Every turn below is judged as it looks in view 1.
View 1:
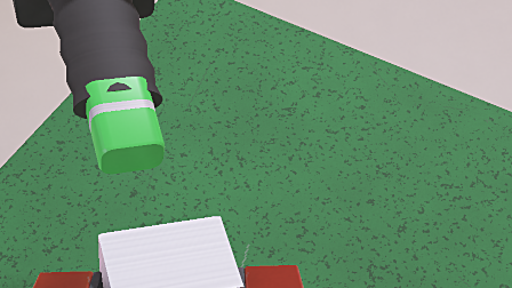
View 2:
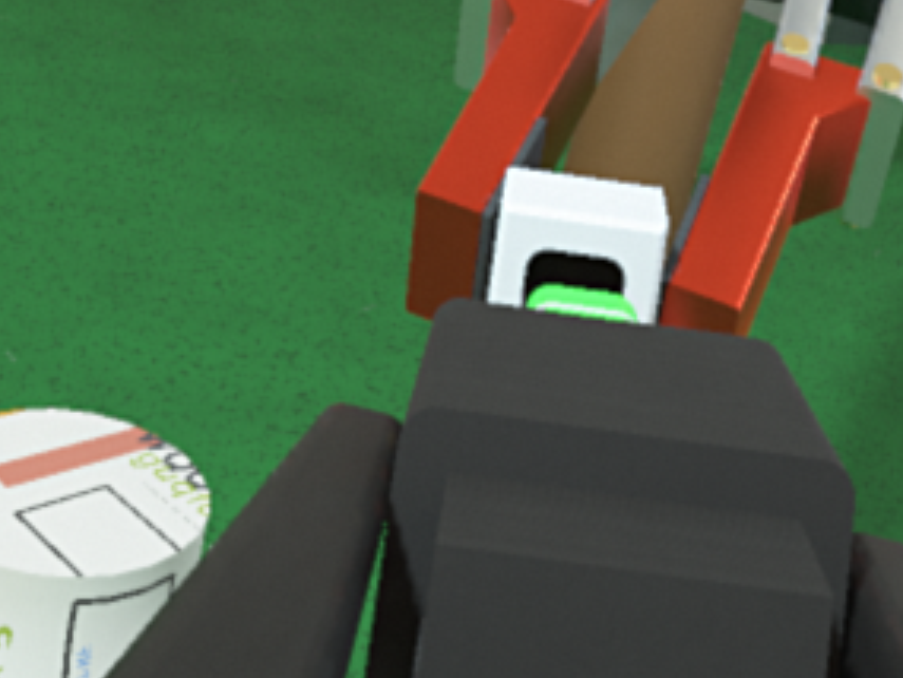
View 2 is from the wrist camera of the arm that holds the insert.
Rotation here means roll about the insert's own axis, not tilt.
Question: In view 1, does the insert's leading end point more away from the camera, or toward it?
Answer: Toward
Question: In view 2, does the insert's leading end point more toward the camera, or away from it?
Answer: Away
